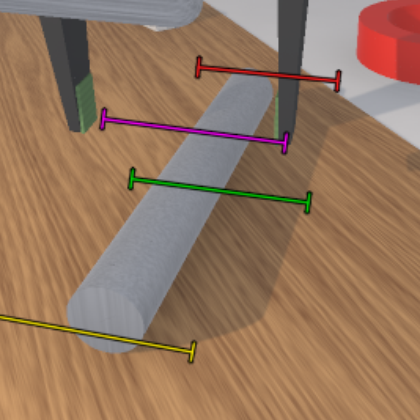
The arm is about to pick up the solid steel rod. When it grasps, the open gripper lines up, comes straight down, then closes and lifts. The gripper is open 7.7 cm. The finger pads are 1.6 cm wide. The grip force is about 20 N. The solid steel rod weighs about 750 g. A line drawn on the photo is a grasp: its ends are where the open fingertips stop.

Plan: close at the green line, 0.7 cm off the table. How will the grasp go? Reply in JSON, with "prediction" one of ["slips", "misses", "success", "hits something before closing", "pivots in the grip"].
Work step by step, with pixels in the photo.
Open fingertips: [131, 178] and [308, 202]
Way in: clear.
The fingers overlap it by 1.8 cm from their tips.
Width at the pads: 2.5 cm
Once gripped, the pads press on it head-on.
Weight: about 750 g
Center of mass: [196, 176], 0.1 cm horizontally from the middle of where it's gripped
The pads can hold that.
Answer: {"prediction": "success"}
